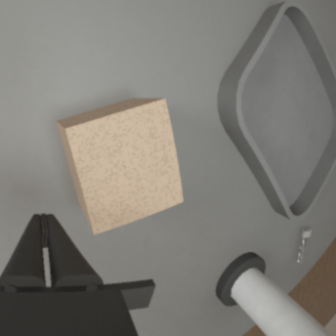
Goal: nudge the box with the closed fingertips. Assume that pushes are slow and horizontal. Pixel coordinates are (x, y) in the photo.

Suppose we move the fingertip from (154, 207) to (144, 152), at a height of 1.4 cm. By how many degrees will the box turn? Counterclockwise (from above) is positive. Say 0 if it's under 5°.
23
